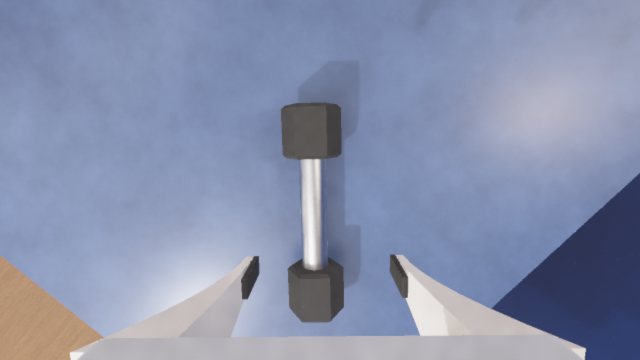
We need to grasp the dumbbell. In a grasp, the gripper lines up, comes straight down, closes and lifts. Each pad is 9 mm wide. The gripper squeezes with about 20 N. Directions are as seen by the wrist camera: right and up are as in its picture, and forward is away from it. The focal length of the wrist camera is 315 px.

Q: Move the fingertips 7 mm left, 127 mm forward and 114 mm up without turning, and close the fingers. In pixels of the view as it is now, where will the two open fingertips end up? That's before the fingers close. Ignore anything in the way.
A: (278, 98) and (349, 97)

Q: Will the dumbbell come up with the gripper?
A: No.

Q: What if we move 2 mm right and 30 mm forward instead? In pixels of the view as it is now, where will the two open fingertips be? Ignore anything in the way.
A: (272, 250) and (381, 249)

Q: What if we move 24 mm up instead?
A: (260, 214) and (390, 212)

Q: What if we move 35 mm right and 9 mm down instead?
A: (331, 283) and (462, 281)

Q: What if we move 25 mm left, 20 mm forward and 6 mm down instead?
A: (221, 265) and (336, 264)
